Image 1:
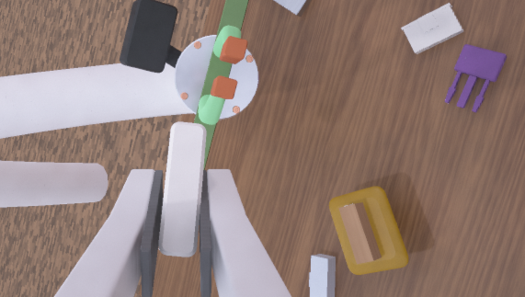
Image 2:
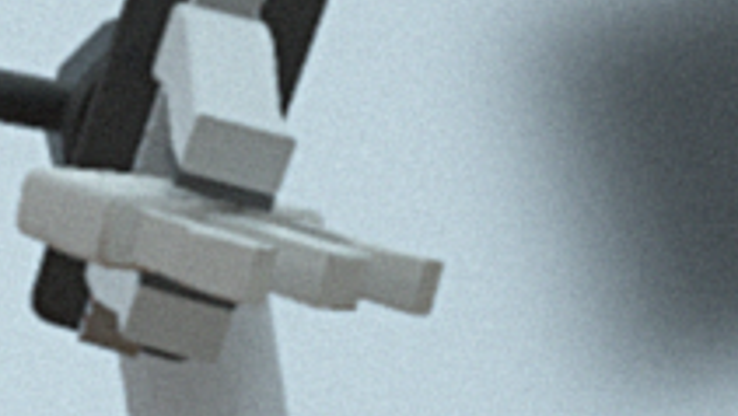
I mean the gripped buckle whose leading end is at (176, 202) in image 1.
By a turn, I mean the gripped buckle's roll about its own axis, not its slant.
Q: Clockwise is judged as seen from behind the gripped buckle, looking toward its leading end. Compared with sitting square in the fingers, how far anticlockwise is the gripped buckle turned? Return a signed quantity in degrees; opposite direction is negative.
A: -5
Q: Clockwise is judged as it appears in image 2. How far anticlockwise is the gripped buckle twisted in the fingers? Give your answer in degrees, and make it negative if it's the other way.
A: +5
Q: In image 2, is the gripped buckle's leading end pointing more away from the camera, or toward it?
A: Toward
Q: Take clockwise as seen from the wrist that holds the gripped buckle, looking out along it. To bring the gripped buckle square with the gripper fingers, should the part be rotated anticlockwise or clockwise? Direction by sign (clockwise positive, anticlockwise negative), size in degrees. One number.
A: -5
